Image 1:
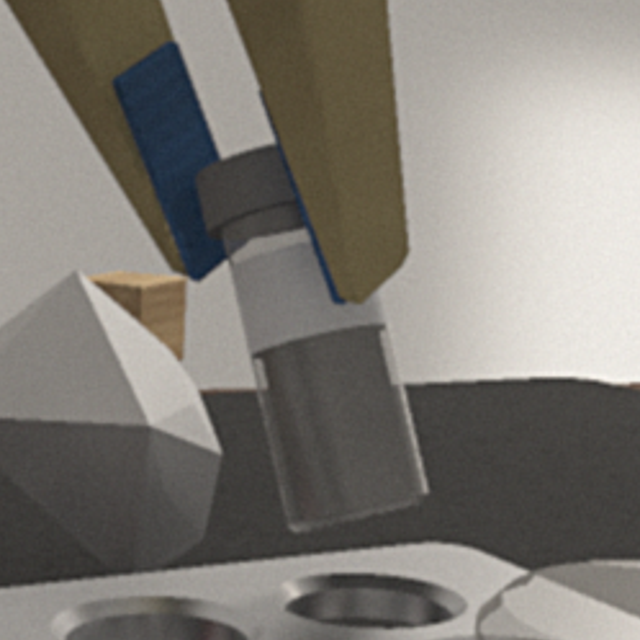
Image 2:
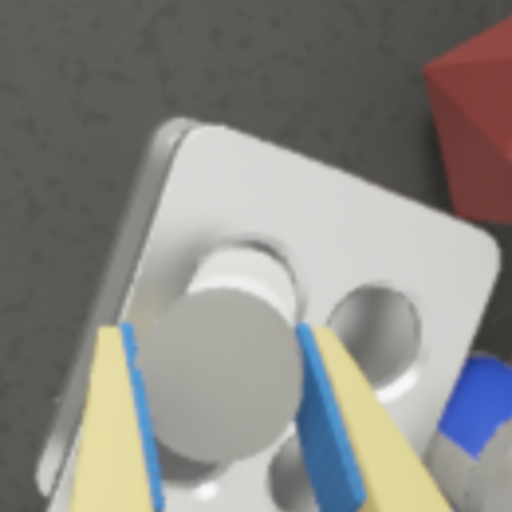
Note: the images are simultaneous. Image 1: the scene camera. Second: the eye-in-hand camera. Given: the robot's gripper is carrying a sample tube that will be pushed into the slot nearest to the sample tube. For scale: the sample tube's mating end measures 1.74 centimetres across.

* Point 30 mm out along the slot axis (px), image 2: [308, 347]
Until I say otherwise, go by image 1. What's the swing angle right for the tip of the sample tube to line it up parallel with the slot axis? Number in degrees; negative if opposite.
-16.4
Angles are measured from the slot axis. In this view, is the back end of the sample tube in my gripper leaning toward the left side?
Yes
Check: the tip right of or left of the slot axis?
Left
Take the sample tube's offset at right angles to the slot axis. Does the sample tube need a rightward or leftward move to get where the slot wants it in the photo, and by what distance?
Rightward, 1.7 mm
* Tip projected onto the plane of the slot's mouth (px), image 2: [227, 288]
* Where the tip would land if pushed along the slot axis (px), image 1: [356, 589]
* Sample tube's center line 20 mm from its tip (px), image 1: [323, 356]
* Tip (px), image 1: [360, 517]
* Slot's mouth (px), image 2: [247, 298]
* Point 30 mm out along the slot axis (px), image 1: [384, 349]
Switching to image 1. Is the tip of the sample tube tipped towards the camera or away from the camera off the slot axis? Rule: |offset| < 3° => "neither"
Towards
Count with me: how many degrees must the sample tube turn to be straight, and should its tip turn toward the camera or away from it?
14.0 degrees, away from the camera.
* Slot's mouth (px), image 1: [369, 599]
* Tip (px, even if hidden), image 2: [242, 300]
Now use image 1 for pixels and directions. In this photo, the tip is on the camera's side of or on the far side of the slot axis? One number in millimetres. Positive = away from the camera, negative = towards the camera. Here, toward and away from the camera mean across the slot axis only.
3.9
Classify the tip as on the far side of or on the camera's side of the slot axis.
Far side
